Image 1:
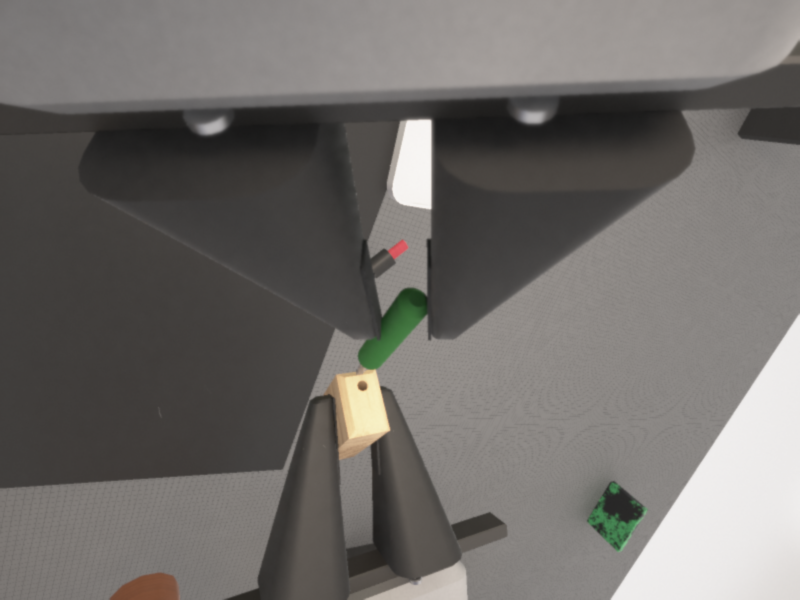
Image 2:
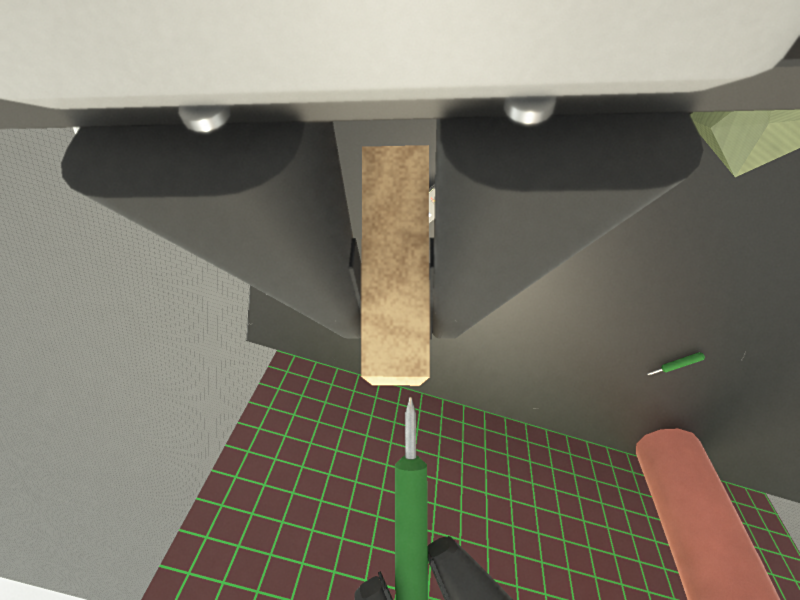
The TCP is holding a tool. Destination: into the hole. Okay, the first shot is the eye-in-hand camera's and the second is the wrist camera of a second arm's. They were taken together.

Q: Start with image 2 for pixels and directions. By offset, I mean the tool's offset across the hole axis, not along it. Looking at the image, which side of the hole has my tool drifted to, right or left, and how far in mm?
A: Right, 3.4 mm
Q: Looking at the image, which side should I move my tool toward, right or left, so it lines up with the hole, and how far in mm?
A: Left, 3.4 mm
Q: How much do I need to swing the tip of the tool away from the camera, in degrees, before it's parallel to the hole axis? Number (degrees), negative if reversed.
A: -1
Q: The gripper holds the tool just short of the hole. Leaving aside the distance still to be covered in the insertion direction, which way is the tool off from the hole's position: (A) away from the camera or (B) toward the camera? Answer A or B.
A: A
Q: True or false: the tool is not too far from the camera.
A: False
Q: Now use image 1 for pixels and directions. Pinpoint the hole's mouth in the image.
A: (362, 385)
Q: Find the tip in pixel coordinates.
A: (356, 374)
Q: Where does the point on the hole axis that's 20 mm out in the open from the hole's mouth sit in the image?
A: (379, 365)
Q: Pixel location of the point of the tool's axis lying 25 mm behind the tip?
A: (378, 347)
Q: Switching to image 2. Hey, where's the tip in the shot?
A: (410, 397)
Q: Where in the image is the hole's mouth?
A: (397, 375)
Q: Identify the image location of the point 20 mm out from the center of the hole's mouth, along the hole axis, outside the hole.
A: (397, 455)
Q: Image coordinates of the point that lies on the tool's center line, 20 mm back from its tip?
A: (411, 476)
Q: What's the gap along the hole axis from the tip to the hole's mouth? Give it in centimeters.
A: 0.59 cm
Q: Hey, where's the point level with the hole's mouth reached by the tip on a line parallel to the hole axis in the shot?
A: (410, 374)
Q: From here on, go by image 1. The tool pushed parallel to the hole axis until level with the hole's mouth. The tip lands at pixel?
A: (352, 380)
